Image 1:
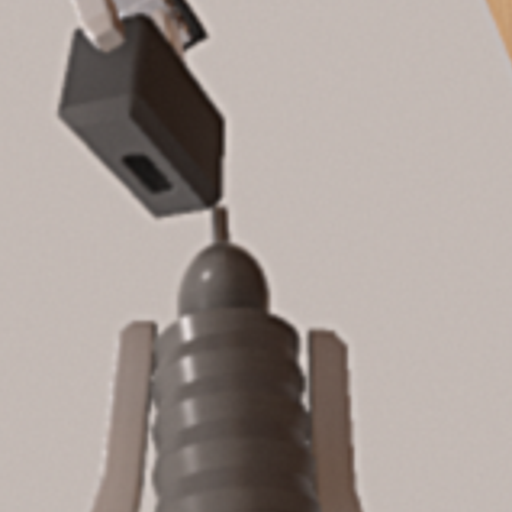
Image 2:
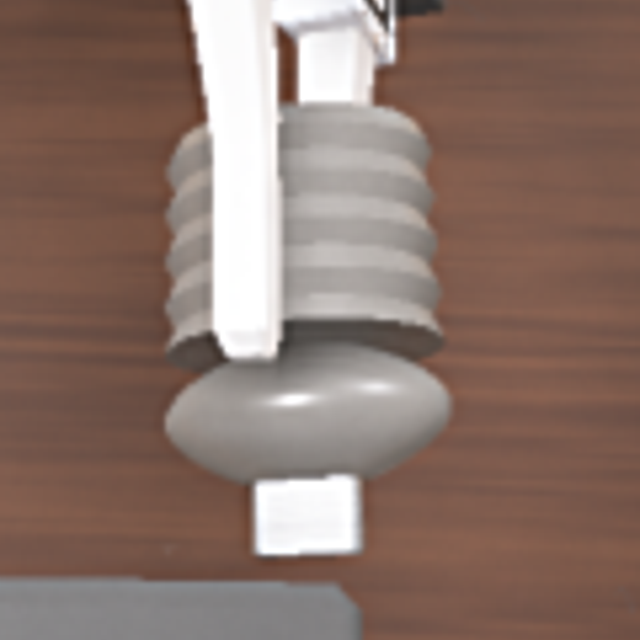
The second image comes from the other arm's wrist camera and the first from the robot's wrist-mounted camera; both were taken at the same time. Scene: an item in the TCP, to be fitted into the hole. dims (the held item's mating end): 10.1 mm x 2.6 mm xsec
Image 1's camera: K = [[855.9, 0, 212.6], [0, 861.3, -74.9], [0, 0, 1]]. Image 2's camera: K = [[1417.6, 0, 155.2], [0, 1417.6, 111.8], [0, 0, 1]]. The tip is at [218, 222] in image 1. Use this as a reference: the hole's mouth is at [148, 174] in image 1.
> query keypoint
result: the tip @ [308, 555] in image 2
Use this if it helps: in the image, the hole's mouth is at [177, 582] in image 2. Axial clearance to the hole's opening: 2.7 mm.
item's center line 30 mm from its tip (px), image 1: [232, 446]
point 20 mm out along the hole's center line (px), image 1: [133, 315]
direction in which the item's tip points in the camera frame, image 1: [-0.05, -0.67, 0.74]
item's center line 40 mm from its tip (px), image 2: [296, 146]
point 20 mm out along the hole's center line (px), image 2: [180, 346]
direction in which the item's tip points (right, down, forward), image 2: [-0.01, 0.90, -0.43]
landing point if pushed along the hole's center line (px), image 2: [309, 586]
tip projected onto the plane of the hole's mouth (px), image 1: [219, 205]
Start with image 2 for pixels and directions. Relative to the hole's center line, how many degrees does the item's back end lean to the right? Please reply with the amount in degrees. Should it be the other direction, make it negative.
-1
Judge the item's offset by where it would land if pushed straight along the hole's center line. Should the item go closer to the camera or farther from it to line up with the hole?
Closer
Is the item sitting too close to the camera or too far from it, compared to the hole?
Too far
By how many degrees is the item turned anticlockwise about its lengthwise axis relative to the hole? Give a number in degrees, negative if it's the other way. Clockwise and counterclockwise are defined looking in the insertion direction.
-23
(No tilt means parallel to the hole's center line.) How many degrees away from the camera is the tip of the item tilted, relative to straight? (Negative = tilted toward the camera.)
-6°
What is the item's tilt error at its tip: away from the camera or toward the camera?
The tip is off by 6° toward the camera.
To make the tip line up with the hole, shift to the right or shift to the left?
left
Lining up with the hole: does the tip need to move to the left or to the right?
left
